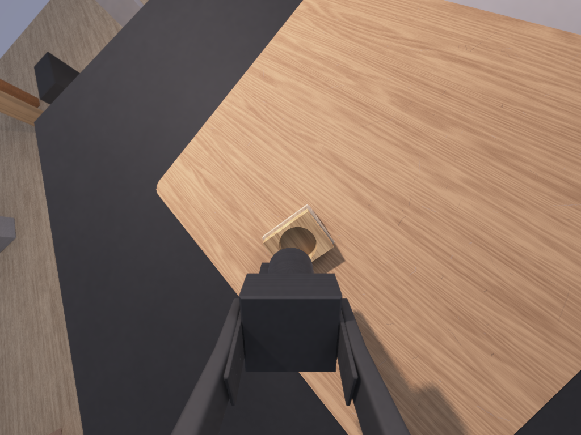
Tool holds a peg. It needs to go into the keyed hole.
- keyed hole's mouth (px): (297, 245)
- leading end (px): (290, 266)
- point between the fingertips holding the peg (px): (290, 313)
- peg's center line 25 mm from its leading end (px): (290, 287)
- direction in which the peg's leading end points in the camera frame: [0.00, -0.31, 0.95]
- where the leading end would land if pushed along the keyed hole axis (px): (292, 250)
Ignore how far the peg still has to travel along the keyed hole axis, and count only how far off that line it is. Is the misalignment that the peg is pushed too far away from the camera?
Yes
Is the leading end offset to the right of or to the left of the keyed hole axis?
left
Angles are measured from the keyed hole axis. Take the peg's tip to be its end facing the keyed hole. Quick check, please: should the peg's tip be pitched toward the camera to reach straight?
No
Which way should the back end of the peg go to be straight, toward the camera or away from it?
Toward the camera, by 6°.
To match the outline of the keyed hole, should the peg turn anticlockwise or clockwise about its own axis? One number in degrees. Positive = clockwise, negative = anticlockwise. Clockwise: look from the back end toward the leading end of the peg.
-37
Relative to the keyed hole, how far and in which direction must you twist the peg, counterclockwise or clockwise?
Twist it 37° counterclockwise.
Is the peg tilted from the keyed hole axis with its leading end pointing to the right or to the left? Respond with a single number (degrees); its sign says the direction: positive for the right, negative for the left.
-3
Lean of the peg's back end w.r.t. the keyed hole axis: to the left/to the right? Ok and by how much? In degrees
3 degrees right
